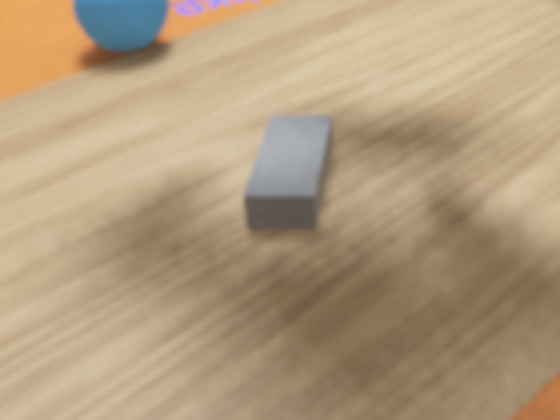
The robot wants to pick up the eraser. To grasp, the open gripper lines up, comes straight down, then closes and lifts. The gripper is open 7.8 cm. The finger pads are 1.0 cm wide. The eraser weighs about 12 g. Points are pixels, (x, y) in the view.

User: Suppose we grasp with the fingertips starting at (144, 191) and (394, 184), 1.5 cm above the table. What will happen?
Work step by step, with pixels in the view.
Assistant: Way in: clear.
Between the pads: nothing. They close 0.3 cm short of it.
Answer: The fingers miss it, and close on air.
